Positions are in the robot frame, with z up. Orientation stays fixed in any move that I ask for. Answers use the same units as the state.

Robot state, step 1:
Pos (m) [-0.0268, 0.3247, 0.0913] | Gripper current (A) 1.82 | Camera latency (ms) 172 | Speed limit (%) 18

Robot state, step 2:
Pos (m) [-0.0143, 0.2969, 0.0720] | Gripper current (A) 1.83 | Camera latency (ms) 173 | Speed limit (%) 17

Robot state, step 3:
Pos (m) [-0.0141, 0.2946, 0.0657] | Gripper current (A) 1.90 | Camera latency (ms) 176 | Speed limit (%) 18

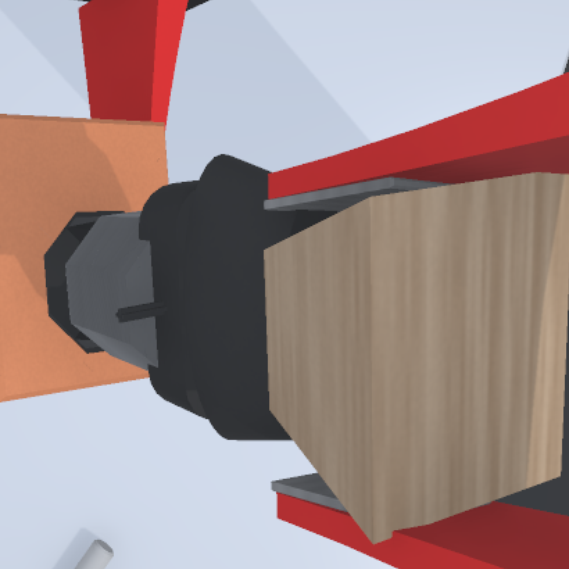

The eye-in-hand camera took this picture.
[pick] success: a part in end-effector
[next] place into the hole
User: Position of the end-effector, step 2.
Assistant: [-0.0143, 0.2969, 0.0720]
